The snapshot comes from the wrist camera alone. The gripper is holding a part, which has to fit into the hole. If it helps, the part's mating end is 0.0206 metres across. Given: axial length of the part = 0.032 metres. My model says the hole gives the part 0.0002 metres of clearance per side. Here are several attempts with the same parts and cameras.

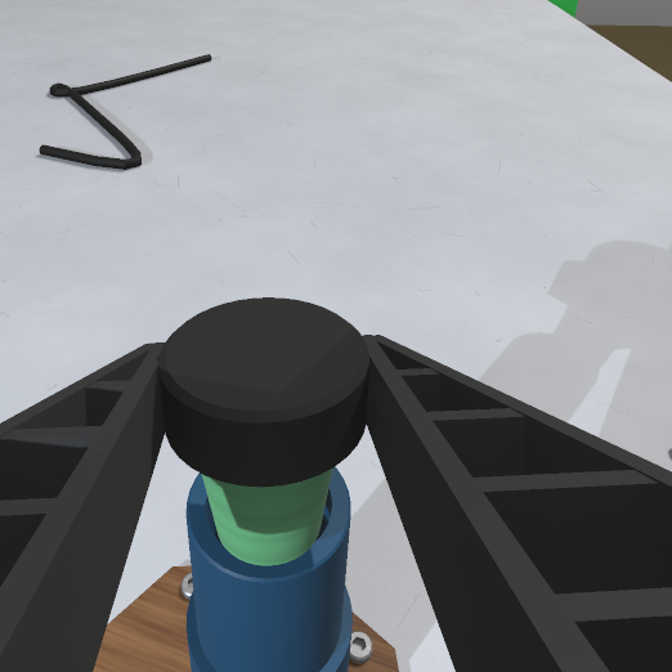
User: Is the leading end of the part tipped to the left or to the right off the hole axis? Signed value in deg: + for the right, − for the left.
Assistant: 1

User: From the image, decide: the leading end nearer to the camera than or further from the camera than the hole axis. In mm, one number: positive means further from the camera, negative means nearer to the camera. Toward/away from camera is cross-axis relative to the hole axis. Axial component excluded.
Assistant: -6.2

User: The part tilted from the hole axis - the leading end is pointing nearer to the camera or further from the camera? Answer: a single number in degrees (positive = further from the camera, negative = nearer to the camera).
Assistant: -7

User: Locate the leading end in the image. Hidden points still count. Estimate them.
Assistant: [269, 520]

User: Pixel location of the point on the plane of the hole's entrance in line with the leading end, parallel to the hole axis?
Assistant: [269, 535]

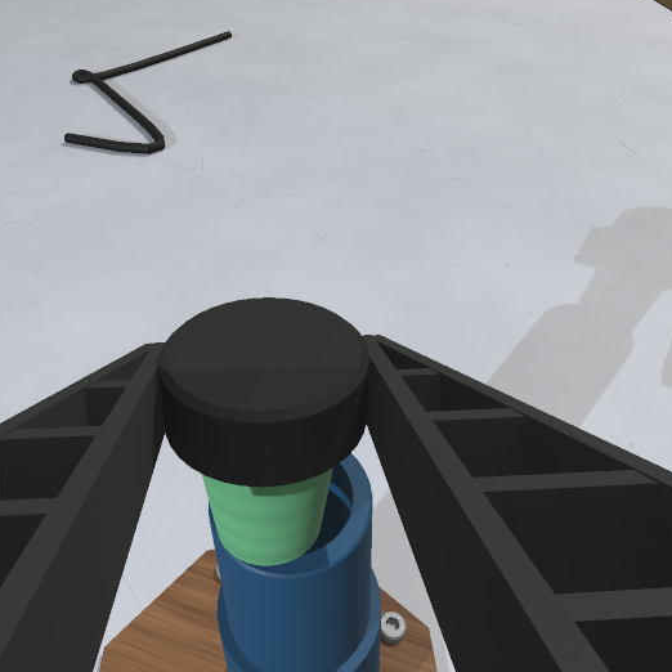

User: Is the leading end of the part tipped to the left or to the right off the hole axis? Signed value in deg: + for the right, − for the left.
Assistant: -3

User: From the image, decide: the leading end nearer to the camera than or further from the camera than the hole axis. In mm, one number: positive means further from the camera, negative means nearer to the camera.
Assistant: -6.2

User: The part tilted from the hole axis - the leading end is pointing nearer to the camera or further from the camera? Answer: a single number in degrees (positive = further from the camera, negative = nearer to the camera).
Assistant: -9

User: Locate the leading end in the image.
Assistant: [269, 520]

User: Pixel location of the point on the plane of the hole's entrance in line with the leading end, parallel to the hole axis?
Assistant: [270, 533]

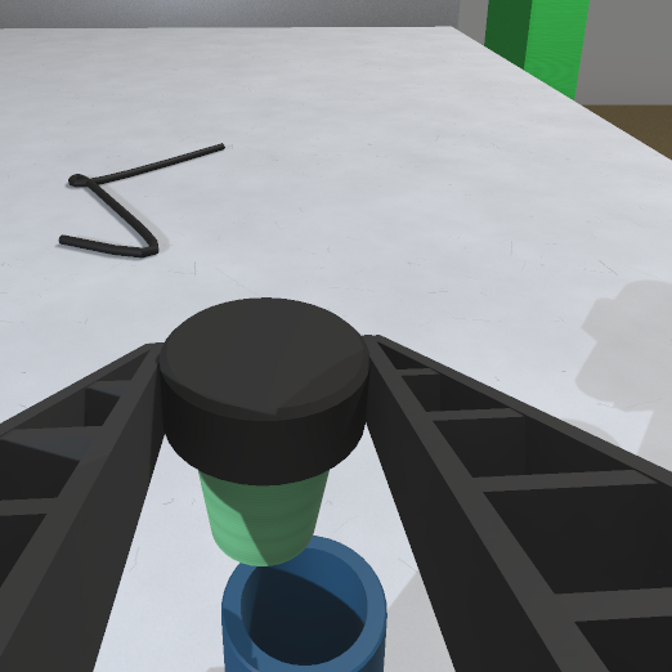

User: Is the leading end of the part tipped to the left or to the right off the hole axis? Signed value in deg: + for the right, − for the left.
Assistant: -2

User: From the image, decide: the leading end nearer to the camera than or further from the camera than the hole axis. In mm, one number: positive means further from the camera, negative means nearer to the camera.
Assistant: 0.3

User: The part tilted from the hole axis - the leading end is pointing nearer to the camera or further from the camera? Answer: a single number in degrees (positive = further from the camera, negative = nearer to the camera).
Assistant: -1

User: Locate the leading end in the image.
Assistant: [263, 521]

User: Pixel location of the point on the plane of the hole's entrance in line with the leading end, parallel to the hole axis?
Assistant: [265, 601]

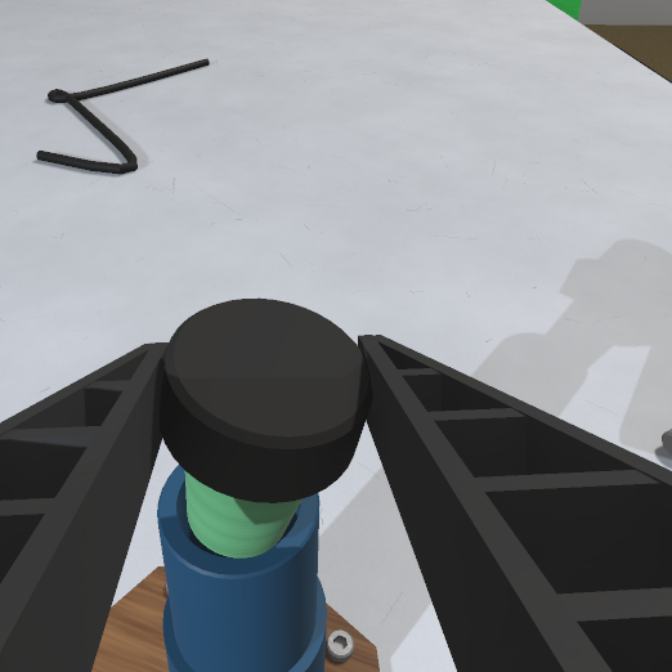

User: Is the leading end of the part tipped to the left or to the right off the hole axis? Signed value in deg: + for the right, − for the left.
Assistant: -11

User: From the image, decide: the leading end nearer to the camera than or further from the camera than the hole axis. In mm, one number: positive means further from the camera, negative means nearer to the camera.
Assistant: -5.2

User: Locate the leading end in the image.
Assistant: [237, 510]

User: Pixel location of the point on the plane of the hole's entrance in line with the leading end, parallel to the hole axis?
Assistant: [238, 527]

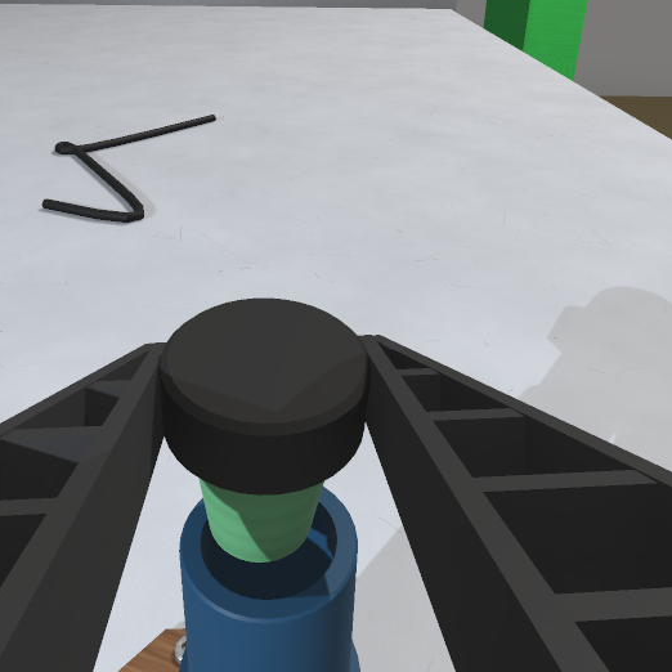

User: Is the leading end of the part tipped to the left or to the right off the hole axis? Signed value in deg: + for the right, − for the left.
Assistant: -2

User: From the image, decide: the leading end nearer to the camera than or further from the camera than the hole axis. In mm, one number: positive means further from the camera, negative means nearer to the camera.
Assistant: 3.2

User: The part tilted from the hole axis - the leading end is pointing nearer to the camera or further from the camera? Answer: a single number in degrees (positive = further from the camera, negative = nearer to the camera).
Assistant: 3

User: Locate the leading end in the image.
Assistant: [260, 515]

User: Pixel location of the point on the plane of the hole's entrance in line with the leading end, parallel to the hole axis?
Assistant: [260, 519]

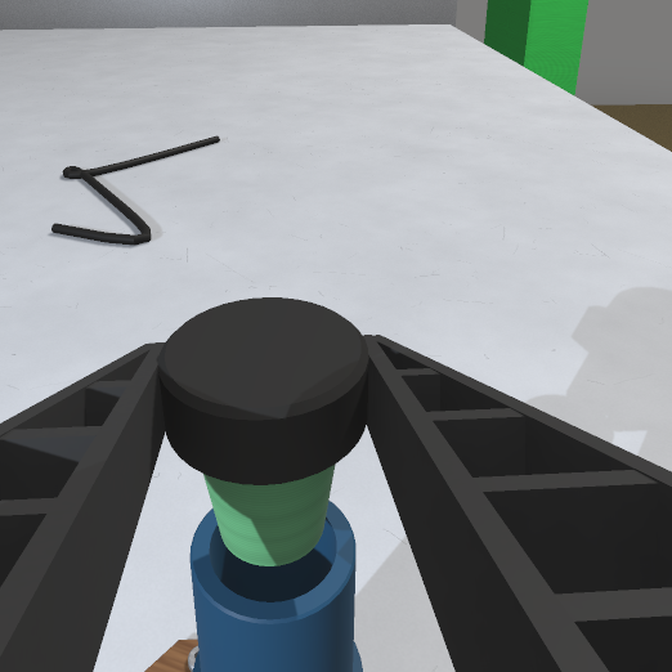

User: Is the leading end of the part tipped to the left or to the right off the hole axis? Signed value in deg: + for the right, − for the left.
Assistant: 1

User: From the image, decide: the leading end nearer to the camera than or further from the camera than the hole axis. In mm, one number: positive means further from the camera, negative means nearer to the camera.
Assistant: -3.6

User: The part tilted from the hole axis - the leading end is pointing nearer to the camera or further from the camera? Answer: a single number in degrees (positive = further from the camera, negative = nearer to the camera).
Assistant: -1

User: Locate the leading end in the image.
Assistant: [272, 521]

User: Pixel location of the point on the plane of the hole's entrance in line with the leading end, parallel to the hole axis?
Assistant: [273, 562]

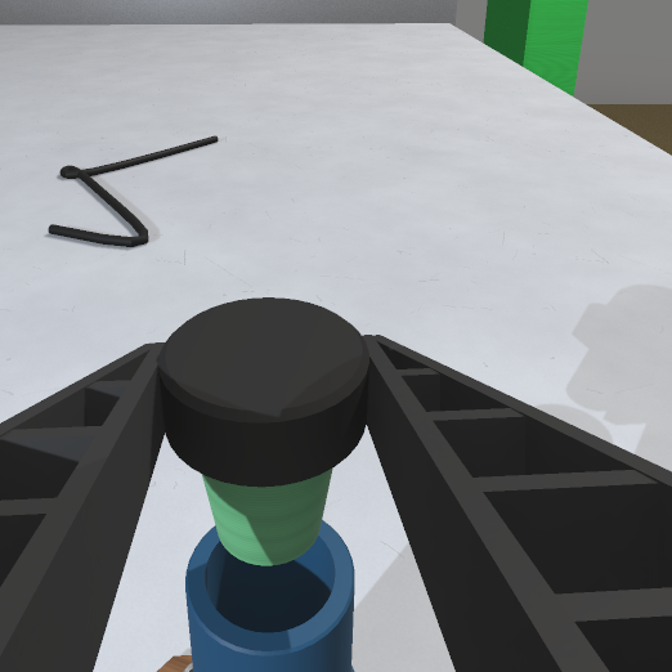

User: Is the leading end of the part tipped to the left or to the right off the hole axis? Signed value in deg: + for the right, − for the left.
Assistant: 0

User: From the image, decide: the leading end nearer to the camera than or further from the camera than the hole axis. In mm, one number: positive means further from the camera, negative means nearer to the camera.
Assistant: 0.0

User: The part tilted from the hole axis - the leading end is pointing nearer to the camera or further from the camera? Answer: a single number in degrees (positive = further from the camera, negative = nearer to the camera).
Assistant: 0

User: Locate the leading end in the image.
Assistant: [269, 520]

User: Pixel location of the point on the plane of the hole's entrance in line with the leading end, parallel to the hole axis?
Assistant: [270, 570]

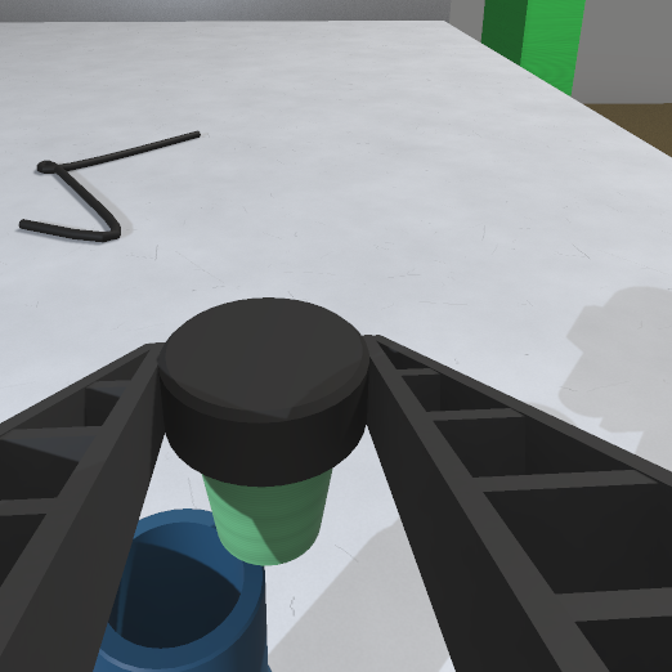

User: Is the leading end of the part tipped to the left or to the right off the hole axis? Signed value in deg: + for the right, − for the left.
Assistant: 0

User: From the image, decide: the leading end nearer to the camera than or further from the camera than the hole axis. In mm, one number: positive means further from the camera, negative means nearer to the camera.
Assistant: 4.4

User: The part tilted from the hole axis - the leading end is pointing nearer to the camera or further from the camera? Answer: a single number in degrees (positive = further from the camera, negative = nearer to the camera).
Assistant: 0

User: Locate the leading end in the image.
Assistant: [269, 520]

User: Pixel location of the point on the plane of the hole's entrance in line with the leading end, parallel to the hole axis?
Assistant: [269, 541]
